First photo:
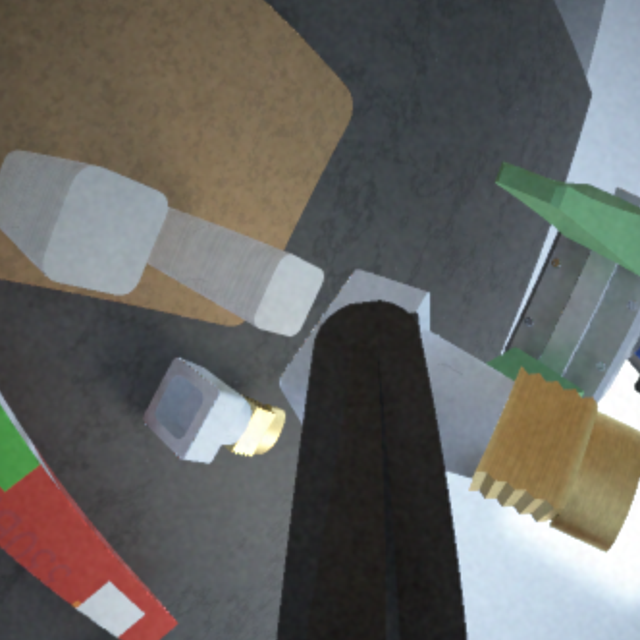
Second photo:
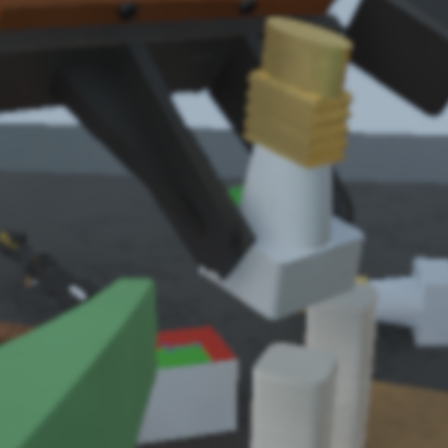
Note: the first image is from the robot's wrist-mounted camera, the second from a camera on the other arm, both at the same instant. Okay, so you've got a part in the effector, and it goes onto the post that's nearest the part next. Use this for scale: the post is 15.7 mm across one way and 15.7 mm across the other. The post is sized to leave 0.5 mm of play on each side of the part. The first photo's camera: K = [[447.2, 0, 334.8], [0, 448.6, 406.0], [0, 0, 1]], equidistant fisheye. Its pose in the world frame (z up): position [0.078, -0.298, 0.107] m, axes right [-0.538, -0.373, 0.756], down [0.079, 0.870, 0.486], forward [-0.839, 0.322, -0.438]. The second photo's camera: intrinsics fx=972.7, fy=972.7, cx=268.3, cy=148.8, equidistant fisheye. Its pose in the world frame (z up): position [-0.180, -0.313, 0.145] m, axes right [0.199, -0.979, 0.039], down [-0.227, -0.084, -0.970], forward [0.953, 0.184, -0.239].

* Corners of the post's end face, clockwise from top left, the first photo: [284, 250], [327, 272], [296, 338], [249, 326]
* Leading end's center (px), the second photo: [277, 279]
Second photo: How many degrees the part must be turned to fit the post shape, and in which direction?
30° counterclockwise
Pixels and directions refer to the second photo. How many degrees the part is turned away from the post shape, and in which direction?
30° clockwise
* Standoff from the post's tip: 17.1 mm
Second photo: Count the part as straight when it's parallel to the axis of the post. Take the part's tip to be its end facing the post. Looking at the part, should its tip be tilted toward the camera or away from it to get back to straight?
toward
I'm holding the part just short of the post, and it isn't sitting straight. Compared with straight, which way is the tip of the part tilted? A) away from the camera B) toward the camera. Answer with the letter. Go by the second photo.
A
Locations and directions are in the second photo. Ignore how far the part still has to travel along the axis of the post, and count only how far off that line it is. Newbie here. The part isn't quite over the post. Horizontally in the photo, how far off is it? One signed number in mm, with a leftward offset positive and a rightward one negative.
+5.1 mm
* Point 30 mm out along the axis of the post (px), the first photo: [416, 363]
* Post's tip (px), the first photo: [290, 297]
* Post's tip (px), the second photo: [296, 362]
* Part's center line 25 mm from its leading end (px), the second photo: [290, 172]
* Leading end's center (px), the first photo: [333, 360]
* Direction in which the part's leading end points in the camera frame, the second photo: [-0.10, 0.92, 0.37]
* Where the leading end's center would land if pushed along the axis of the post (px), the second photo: [274, 351]
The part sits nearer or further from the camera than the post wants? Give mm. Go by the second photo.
Further, 4.8 mm.
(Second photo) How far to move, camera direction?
4.8 mm toward the camera.
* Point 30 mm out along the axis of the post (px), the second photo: [303, 230]
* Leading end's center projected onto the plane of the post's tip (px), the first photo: [268, 322]
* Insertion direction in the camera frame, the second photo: [-0.04, 0.97, 0.24]
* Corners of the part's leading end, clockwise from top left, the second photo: [196, 269], [281, 243], [357, 289], [272, 322]
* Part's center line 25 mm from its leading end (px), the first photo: [464, 416]
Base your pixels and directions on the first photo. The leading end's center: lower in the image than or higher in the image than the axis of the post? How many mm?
6.5 mm lower
